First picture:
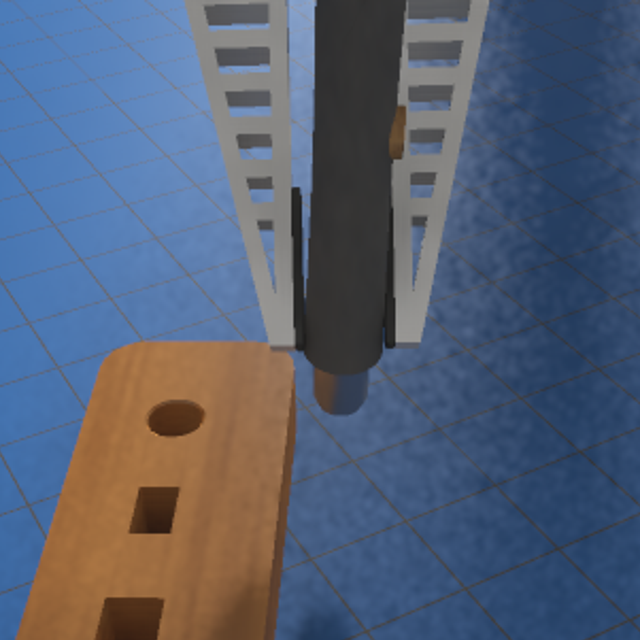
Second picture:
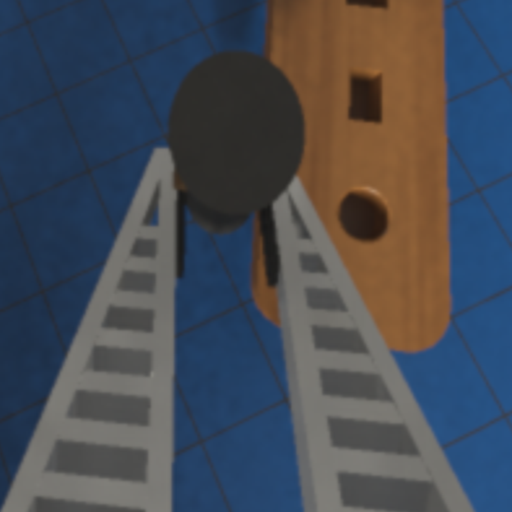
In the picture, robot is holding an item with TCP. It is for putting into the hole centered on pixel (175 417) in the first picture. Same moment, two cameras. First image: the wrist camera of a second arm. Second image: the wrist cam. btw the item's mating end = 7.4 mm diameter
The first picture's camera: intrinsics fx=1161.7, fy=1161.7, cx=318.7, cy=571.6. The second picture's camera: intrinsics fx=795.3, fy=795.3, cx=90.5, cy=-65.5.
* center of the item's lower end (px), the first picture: (339,403)
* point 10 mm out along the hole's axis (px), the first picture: (166,358)
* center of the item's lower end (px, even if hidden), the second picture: (218,193)
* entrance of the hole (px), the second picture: (364,214)
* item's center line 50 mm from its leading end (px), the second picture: (228,158)
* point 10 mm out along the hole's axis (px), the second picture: (381,211)
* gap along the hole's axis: 2.6 mm
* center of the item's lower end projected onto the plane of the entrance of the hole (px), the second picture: (217,195)
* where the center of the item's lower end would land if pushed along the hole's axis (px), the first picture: (340,418)

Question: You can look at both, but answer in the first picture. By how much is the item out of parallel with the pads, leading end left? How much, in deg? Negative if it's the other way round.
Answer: 3

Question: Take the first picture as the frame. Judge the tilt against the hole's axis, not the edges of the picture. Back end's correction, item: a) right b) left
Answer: b

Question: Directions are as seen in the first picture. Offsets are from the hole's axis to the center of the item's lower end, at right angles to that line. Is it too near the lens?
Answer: Yes

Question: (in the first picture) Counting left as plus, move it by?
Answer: 22.9 mm

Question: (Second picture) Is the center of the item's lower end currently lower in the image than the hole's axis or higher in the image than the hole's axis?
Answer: higher

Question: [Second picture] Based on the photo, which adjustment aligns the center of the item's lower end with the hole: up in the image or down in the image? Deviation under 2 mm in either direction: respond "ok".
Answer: down
